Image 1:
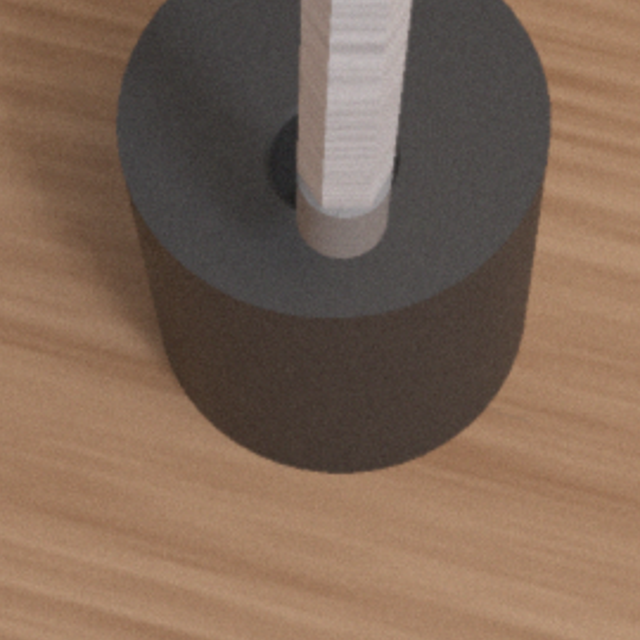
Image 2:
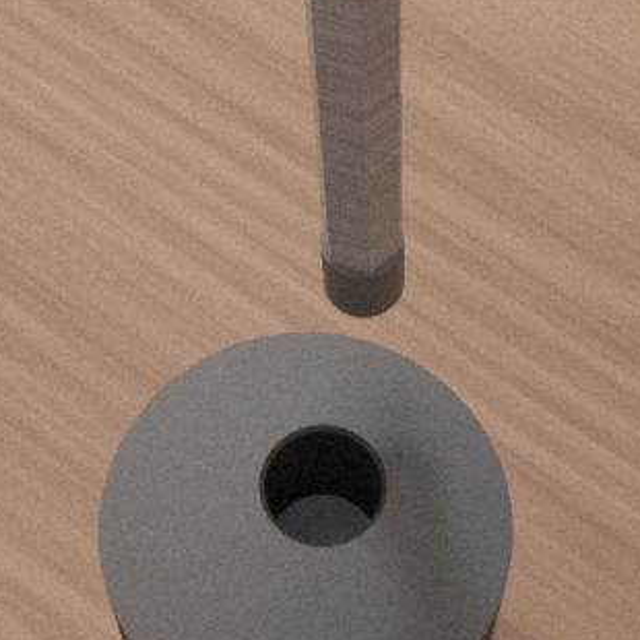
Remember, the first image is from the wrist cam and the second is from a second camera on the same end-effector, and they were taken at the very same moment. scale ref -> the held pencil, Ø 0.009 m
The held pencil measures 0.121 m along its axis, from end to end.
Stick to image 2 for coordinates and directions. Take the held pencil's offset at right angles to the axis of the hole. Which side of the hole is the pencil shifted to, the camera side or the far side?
The far side, 16.4 mm.
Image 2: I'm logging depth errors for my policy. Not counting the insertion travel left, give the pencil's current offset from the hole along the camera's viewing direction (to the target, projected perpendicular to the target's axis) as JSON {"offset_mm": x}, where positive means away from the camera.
{"offset_mm": 16.4}
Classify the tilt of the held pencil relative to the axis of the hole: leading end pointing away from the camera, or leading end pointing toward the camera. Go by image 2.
Toward
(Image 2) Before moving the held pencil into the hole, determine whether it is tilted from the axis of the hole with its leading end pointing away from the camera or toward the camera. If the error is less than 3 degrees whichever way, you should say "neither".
neither
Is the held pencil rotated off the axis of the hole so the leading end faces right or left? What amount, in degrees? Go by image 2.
2 degrees right
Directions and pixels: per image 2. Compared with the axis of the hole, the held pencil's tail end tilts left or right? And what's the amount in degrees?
2 degrees left
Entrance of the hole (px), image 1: (331, 157)
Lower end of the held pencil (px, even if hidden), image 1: (341, 220)
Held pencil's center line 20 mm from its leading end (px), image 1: (347, 134)
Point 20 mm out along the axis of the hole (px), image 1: (327, 74)
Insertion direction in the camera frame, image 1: [0.00, 0.41, 0.91]
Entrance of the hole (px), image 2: (323, 485)
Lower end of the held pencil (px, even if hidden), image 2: (364, 285)
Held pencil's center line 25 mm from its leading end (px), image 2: (359, 178)
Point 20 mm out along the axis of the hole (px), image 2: (323, 426)
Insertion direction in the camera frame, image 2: [-0.01, 0.45, 0.90]
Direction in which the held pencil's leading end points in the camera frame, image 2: [0.03, 0.47, 0.88]
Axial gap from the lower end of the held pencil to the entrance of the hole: 21.1 mm
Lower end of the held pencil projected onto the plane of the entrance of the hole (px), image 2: (361, 355)
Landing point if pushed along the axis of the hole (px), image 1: (344, 299)
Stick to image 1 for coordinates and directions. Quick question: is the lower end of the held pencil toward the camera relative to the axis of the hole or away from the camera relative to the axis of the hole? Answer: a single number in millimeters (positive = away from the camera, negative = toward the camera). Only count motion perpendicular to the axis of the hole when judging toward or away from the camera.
-16.9
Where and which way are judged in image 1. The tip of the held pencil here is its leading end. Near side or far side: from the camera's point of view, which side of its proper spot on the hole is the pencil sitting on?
Near side
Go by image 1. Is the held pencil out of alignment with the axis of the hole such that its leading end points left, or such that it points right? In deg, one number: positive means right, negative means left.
-2
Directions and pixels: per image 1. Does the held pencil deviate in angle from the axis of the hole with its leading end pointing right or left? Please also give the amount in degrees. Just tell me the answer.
2 degrees left
